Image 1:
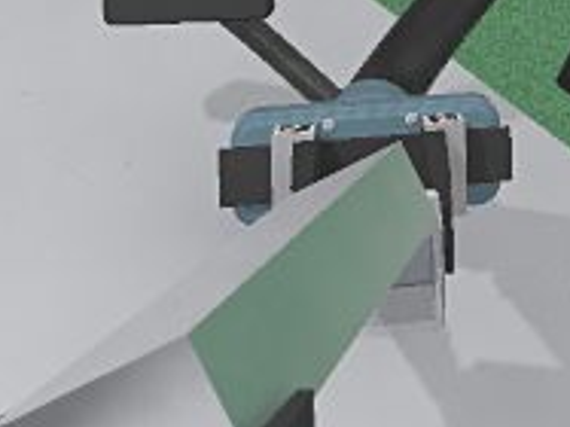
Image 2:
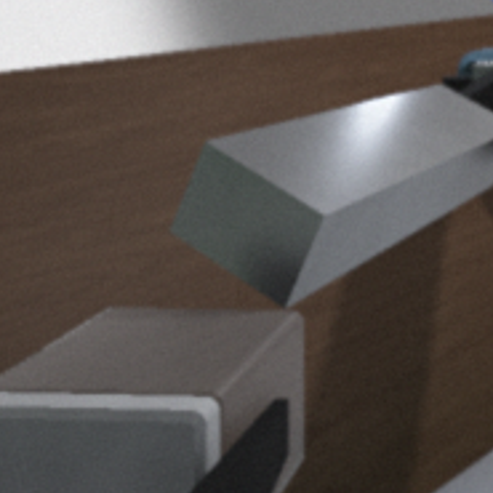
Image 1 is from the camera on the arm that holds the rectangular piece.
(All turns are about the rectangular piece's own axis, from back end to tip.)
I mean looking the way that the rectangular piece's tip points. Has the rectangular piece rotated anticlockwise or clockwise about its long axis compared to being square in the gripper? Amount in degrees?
25° anticlockwise
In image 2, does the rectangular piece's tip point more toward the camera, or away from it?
Toward
